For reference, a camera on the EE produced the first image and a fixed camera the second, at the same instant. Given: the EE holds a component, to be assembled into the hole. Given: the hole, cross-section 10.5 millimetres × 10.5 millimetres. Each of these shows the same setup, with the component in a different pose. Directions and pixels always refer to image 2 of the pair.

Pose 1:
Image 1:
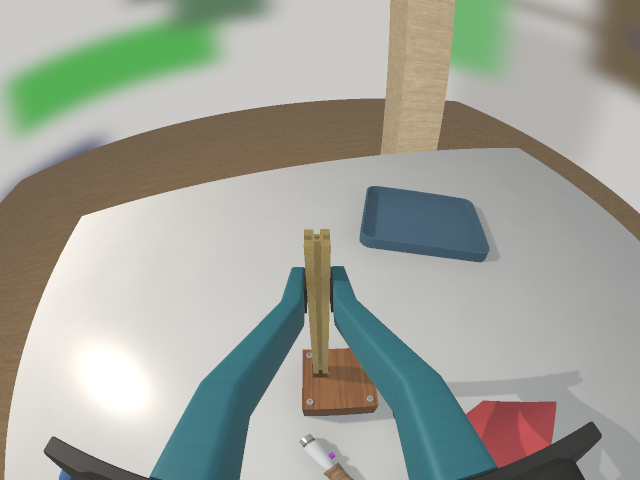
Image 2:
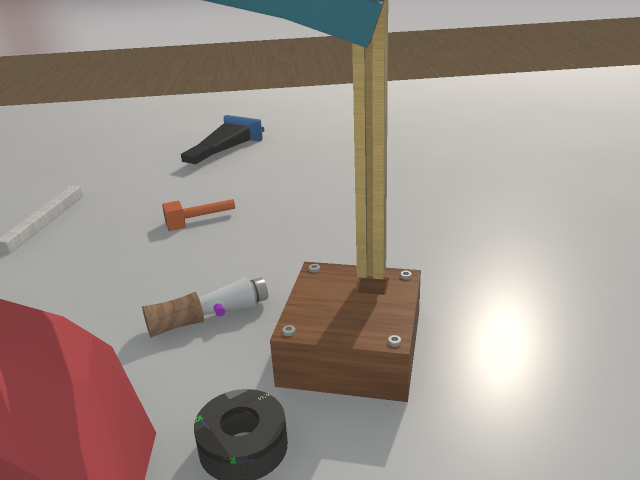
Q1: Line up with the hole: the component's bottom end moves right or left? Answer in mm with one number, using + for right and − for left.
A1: 0
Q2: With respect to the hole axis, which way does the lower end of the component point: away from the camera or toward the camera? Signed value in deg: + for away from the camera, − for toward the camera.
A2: 0.0
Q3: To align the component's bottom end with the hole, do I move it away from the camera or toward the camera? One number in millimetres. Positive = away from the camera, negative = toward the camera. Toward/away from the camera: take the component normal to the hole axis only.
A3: 0
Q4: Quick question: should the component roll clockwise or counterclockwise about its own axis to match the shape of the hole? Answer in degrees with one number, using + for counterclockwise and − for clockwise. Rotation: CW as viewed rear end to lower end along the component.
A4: 0.0
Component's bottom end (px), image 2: (371, 271)
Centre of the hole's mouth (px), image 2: (371, 284)

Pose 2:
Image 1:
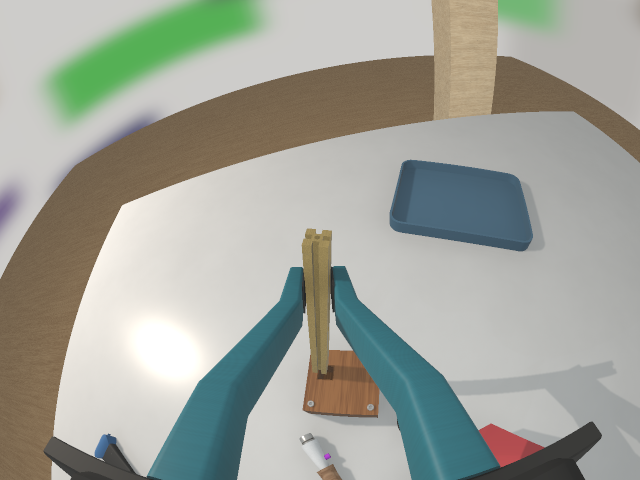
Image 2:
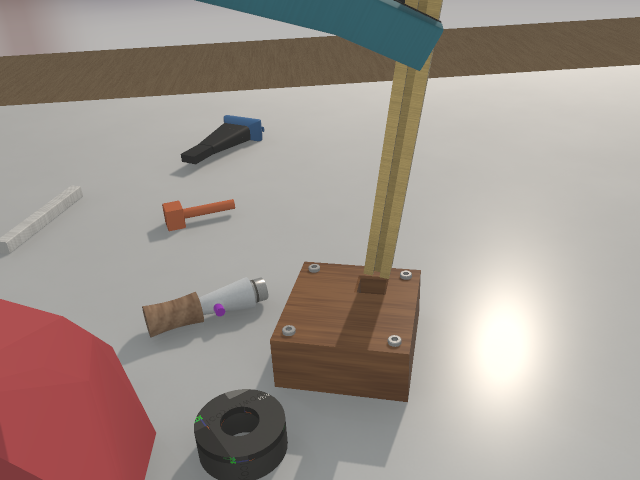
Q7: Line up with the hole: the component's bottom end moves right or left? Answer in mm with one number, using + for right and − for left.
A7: -3
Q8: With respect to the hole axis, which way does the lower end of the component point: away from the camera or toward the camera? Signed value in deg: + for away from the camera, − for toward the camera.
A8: 9.6
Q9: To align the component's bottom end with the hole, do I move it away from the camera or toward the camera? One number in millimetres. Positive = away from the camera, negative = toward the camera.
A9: -3
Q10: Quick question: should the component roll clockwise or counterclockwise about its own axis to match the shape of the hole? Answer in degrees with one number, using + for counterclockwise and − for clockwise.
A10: 1.9
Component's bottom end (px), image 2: (378, 268)
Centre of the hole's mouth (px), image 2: (371, 284)

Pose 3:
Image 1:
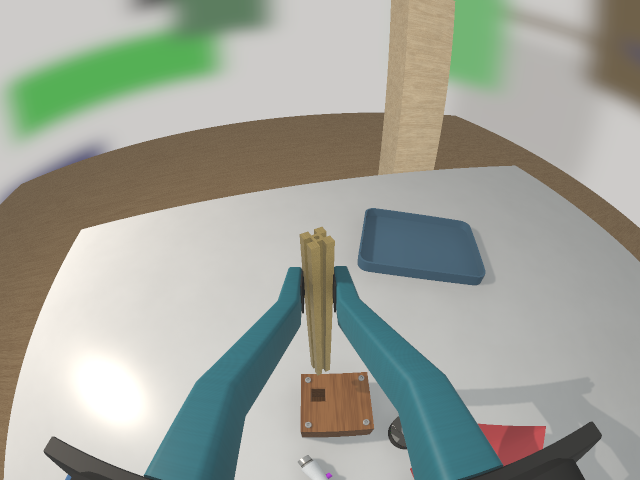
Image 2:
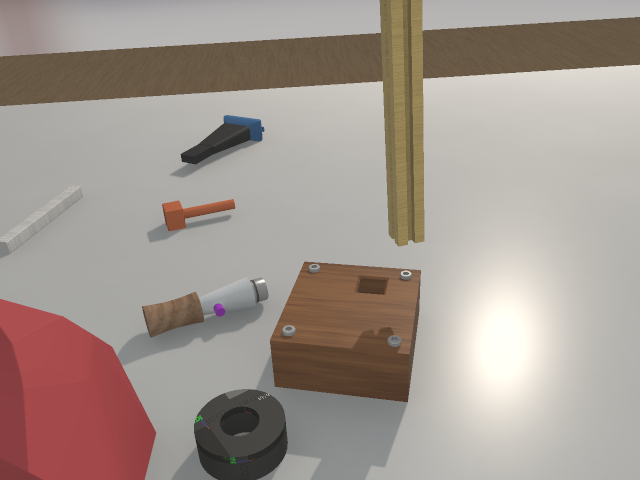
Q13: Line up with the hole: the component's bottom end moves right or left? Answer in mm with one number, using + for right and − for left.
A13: -13
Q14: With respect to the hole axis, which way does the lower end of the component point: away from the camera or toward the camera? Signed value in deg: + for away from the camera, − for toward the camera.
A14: -1.2
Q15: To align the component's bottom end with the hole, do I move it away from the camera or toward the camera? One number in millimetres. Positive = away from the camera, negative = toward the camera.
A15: 3
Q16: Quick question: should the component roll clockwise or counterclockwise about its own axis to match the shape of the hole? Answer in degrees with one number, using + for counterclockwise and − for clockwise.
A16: -26.7
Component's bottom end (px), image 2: (406, 238)
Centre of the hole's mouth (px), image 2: (371, 284)

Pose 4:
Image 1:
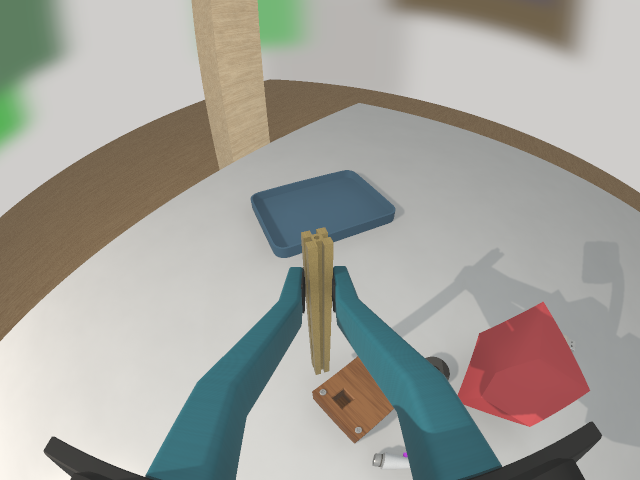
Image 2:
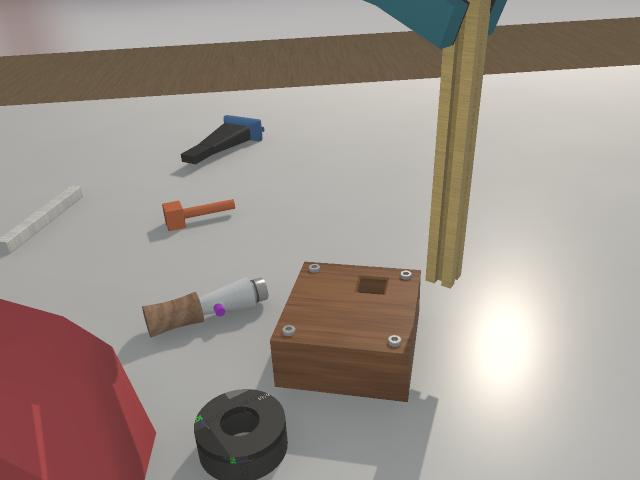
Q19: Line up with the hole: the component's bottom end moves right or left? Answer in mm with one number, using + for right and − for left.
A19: -27
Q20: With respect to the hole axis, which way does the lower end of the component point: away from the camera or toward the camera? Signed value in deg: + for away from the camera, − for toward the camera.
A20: 1.6
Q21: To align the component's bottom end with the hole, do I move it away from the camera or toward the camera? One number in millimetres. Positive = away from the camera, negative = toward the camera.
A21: 4
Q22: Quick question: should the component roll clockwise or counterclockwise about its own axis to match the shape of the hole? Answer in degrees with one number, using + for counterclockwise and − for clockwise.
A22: 20.7
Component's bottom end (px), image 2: (443, 277)
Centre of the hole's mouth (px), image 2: (371, 284)

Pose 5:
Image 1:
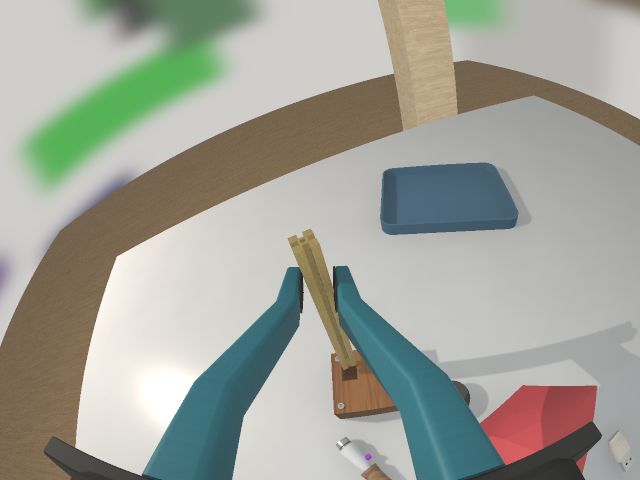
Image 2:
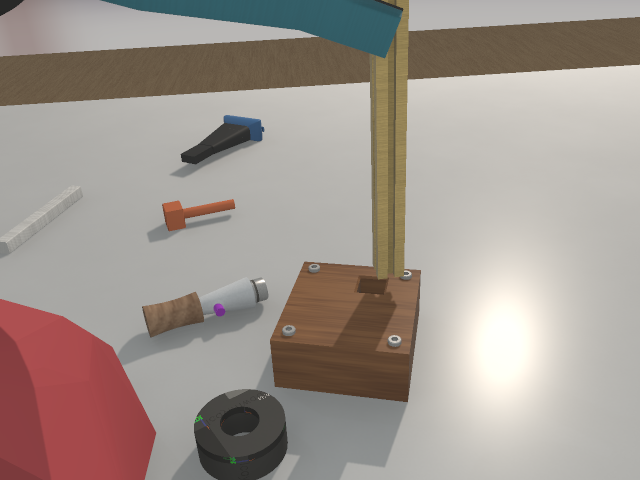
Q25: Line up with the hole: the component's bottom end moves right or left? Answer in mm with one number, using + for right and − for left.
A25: -6
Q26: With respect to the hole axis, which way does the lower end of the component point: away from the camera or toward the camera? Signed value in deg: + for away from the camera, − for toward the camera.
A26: 2.8
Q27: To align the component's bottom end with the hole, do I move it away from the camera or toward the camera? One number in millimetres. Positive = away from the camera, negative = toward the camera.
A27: 1
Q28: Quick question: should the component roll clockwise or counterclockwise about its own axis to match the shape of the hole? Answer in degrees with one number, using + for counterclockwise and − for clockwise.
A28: -19.4
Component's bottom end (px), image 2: (388, 270)
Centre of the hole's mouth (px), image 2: (371, 284)
